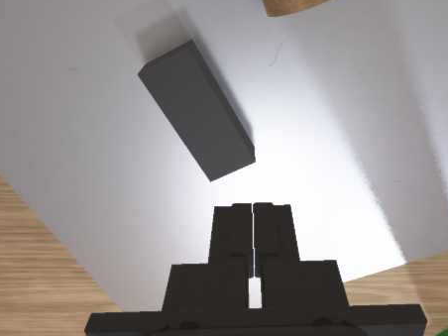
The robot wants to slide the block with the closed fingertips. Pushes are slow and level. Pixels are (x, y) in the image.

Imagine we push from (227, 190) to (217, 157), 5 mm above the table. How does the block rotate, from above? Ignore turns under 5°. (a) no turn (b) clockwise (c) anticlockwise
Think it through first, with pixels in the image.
In the image, it goes mostly up.
The center of mass is at (201, 114).
The push's line passes through the center of mass.
Pushing up, through the center of mass, slides it with almost no turn.
Answer: a
